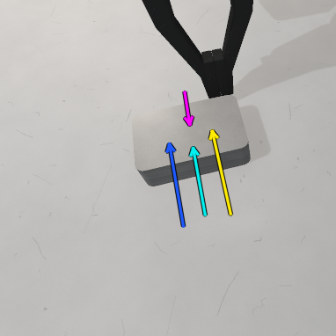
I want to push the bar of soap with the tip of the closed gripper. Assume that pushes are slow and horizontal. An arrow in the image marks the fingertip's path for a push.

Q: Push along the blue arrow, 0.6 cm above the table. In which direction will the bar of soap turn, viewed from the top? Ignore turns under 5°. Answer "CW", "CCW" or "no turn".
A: CW

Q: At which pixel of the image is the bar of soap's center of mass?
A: [192, 139]
